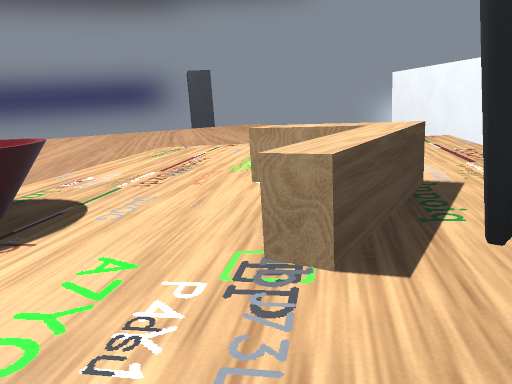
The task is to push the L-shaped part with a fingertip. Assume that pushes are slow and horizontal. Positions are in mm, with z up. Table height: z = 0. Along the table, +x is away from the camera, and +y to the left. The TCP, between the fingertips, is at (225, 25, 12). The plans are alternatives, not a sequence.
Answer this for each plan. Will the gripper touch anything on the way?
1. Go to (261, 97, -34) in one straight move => Yes.
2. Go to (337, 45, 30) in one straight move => Yes.
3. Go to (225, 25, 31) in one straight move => No.
